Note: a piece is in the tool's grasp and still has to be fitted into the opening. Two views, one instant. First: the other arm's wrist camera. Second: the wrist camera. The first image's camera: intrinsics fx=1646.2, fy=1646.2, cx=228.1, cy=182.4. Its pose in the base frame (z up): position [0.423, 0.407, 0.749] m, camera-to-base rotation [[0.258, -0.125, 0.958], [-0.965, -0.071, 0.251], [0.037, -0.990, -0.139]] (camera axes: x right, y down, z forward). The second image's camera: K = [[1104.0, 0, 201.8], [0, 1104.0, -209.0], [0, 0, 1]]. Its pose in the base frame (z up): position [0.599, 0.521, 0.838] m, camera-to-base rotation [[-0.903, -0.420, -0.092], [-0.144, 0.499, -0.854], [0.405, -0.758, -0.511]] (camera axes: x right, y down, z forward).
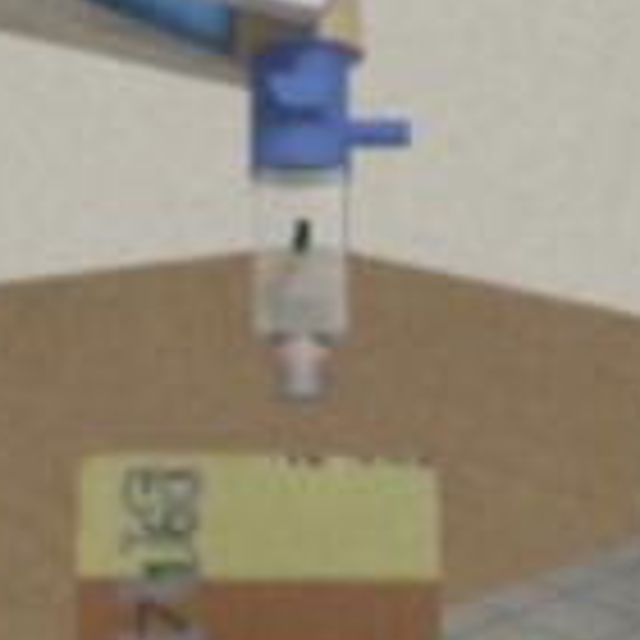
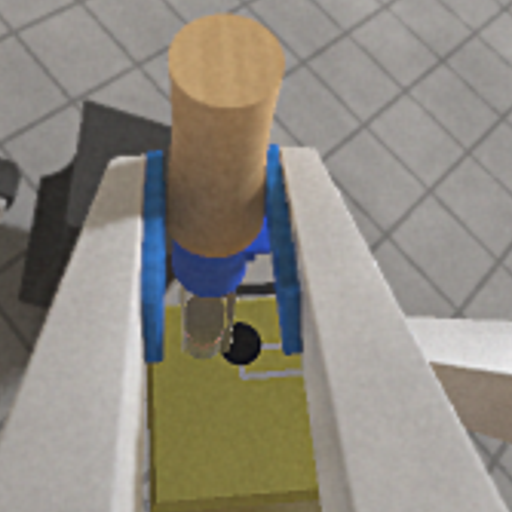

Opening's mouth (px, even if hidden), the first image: (337, 479)
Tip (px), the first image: (299, 399)
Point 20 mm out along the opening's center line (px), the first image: (334, 240)
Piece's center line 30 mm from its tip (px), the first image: (300, 61)
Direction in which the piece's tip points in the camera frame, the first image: [-0.01, 0.97, -0.24]
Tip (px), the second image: (202, 341)
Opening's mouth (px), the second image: (240, 343)
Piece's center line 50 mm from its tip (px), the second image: (222, 101)
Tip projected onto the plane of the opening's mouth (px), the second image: (204, 368)
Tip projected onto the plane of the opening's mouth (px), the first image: (299, 487)
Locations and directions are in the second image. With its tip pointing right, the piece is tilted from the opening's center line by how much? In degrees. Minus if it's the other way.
-4.5
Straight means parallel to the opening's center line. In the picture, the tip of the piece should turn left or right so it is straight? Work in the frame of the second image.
right
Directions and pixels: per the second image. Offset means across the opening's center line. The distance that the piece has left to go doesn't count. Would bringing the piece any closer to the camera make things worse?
Yes
